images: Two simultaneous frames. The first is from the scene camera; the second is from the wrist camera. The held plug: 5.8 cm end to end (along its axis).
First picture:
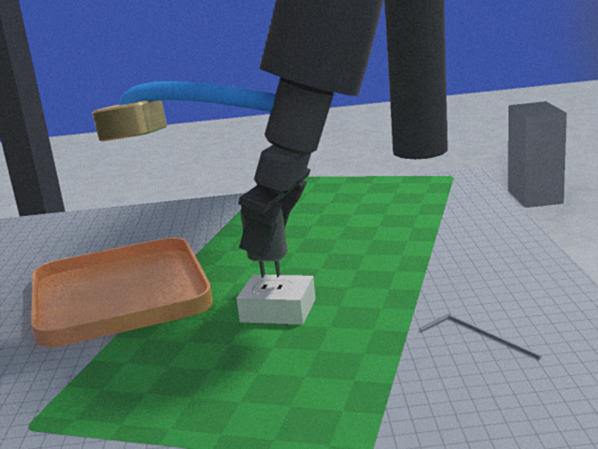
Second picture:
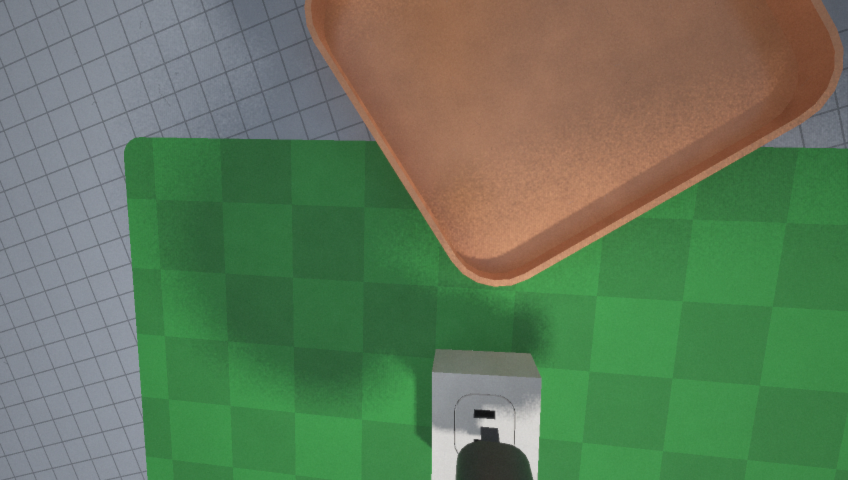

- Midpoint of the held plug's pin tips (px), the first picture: (271, 276)
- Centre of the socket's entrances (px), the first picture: (272, 286)
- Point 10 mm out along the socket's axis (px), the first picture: (270, 275)
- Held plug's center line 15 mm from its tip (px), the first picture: (268, 258)
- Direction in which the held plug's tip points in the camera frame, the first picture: [0.12, 0.92, 0.37]
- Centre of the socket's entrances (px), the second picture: (484, 429)
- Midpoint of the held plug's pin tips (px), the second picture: (488, 444)
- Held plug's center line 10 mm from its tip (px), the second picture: (490, 464)
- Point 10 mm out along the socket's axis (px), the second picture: (486, 447)
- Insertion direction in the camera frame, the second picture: [0.11, -0.12, 0.99]
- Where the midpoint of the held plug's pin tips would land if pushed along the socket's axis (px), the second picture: (487, 428)
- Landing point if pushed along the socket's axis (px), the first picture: (272, 286)

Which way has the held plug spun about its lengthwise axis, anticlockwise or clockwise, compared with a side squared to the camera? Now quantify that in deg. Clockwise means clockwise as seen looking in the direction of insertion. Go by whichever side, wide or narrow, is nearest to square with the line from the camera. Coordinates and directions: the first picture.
Clockwise, 20°

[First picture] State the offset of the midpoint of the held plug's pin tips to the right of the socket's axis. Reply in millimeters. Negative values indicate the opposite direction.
0

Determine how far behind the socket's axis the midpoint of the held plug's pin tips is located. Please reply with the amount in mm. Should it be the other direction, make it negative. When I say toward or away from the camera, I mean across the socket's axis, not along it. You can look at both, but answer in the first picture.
+1

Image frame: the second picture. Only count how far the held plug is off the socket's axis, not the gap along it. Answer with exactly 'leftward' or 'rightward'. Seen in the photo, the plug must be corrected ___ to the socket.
leftward

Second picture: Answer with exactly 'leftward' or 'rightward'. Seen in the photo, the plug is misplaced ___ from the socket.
rightward
